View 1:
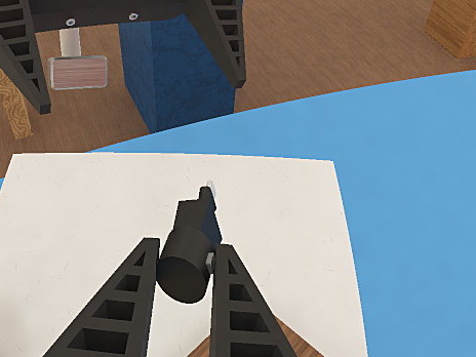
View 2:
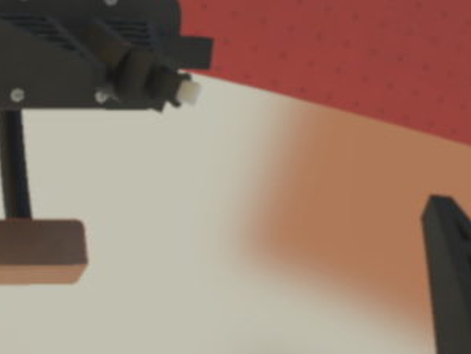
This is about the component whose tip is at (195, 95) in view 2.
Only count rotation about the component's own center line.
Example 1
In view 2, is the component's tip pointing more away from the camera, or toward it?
Toward
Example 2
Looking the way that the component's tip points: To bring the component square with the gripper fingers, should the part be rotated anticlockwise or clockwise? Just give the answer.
Clockwise
